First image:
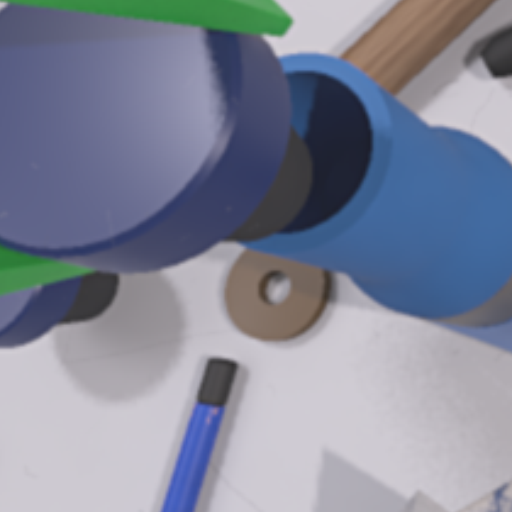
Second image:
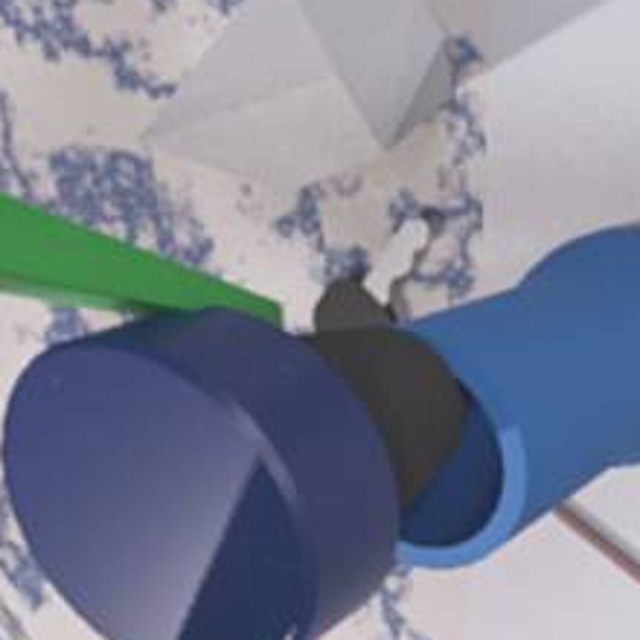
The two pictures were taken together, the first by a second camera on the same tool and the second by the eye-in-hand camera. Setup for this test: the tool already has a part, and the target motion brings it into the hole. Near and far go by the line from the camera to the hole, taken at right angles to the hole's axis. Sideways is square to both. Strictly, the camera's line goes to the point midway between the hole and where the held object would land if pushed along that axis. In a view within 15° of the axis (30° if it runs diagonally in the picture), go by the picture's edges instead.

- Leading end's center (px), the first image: (250, 179)
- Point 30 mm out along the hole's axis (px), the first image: (192, 100)
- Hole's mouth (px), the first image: (292, 150)
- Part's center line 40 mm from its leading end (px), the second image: (176, 511)
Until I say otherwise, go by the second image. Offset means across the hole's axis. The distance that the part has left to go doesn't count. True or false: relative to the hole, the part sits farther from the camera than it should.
False
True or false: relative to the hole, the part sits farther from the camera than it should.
False
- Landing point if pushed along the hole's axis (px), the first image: (256, 181)
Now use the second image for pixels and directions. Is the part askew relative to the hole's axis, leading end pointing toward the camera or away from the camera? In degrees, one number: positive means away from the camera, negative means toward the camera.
-1
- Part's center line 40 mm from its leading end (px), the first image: (104, 106)
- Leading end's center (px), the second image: (395, 402)
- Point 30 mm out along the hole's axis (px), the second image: (267, 527)
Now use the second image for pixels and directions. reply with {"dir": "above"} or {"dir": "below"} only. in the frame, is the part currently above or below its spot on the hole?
{"dir": "above"}
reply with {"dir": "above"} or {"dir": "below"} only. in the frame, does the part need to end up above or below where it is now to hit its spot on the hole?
{"dir": "below"}
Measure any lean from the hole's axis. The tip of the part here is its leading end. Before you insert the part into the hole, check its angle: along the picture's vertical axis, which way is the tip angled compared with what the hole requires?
Up
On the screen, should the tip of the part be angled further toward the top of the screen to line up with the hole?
No
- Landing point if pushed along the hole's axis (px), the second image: (403, 399)
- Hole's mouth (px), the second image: (413, 454)
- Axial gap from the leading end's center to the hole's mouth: 2 mm
